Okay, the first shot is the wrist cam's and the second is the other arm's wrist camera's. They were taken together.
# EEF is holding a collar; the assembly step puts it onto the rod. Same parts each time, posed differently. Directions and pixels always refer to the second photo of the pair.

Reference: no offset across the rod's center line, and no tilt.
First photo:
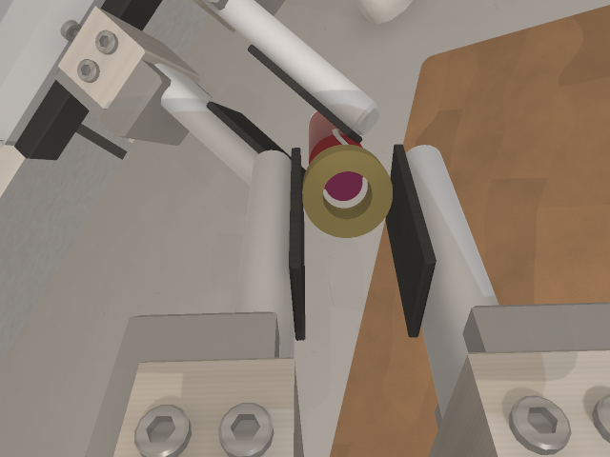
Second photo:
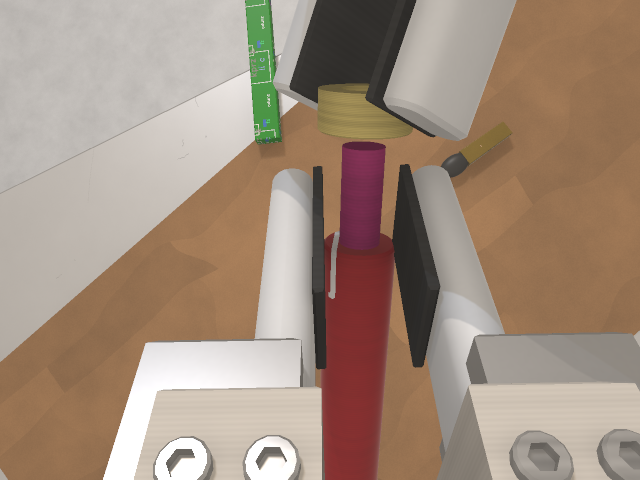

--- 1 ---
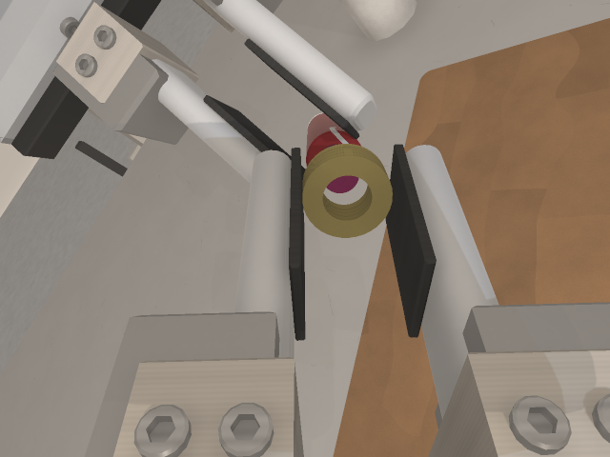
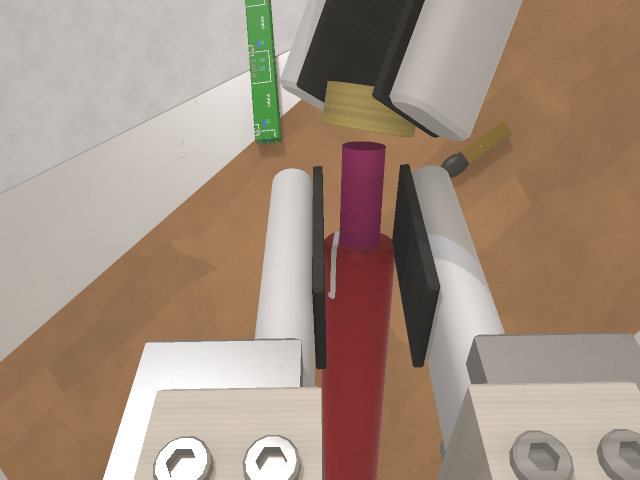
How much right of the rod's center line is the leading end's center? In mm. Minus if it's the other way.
0.5
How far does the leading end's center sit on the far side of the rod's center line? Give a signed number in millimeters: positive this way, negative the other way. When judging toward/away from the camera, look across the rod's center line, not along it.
1.6
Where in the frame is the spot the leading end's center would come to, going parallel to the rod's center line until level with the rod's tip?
(366, 144)

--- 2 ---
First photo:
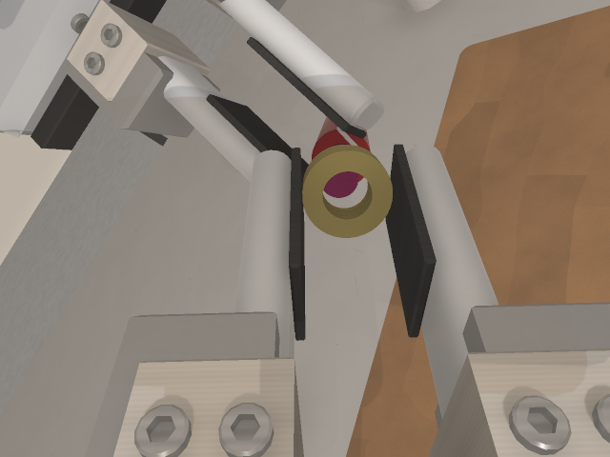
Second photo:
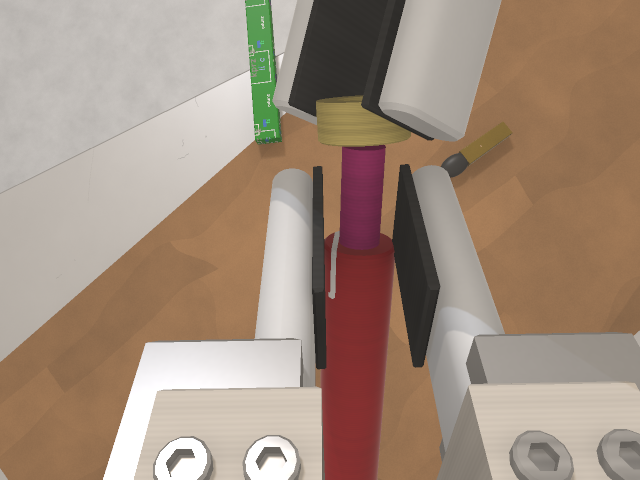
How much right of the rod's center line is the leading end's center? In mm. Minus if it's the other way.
0.0
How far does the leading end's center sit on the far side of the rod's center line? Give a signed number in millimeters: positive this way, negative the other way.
1.8
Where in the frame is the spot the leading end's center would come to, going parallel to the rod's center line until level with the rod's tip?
(363, 143)

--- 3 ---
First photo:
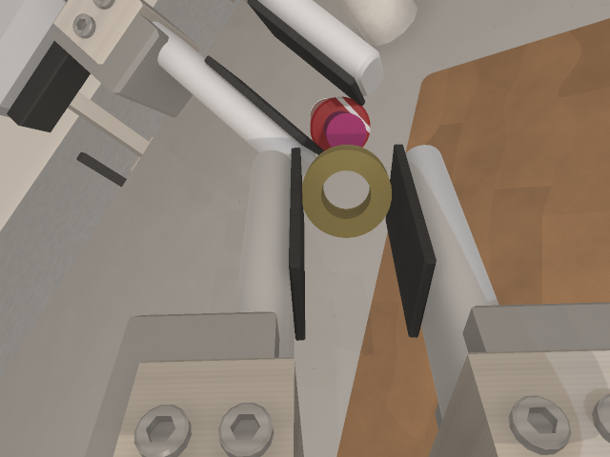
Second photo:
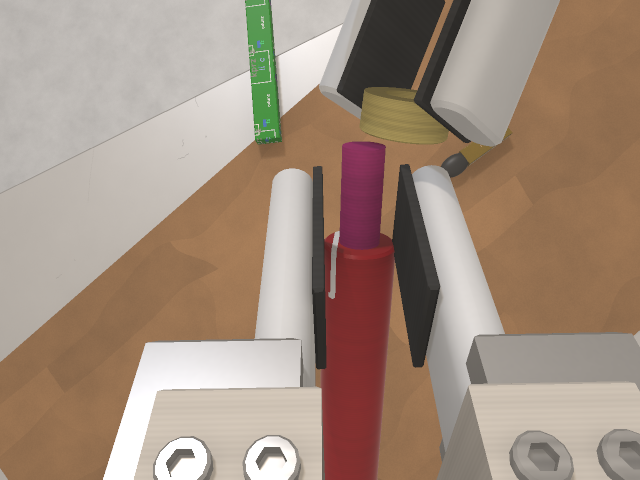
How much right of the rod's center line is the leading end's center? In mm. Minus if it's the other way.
7.4
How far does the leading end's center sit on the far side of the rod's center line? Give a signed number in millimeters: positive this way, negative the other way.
8.2
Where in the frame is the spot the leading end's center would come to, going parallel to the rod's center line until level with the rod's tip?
(402, 138)

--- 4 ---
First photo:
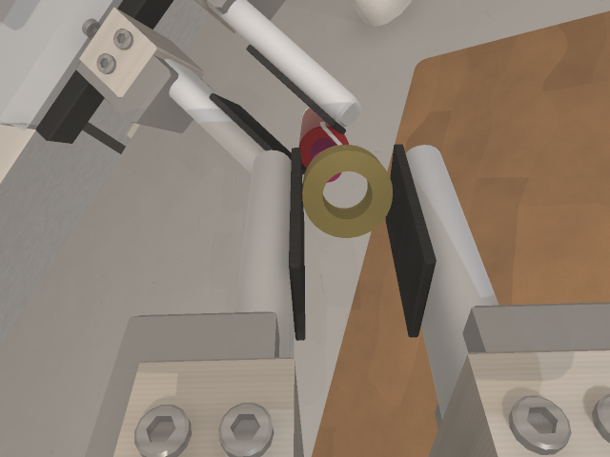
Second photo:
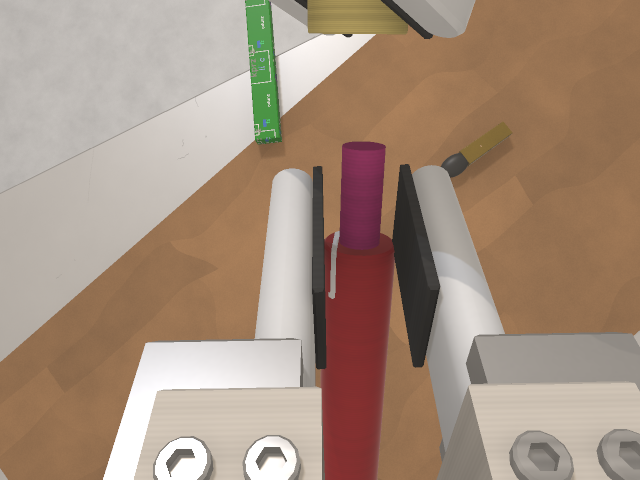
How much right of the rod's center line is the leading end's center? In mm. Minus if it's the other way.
-2.1
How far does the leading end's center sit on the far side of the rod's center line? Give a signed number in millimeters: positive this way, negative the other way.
2.2
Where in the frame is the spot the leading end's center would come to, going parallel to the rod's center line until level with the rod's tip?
(353, 143)

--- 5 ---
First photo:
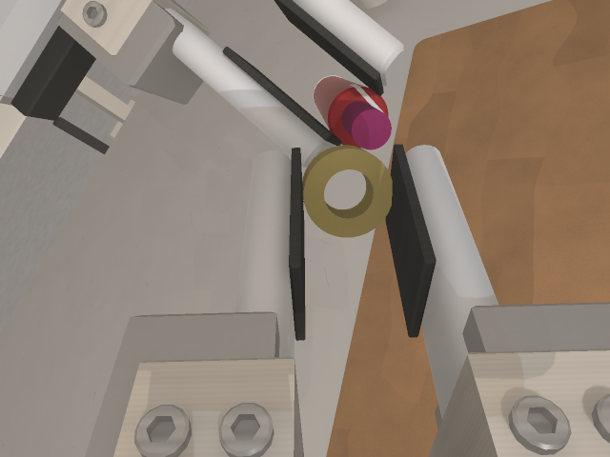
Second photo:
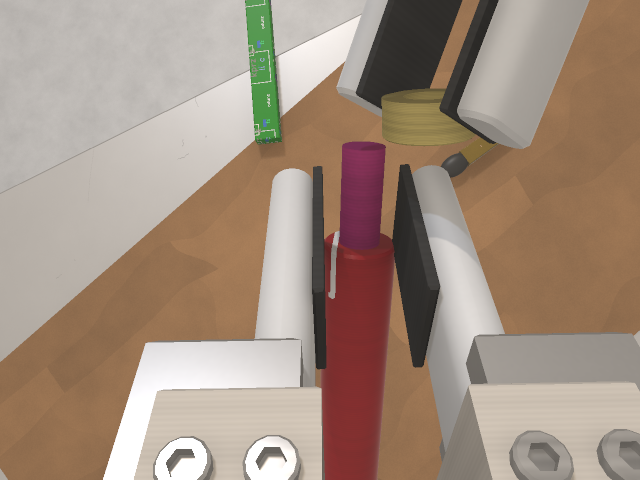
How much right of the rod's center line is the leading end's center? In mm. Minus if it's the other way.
12.1
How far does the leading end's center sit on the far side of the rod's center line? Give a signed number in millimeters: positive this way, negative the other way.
5.0
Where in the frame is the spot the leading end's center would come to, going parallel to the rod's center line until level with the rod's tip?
(427, 143)
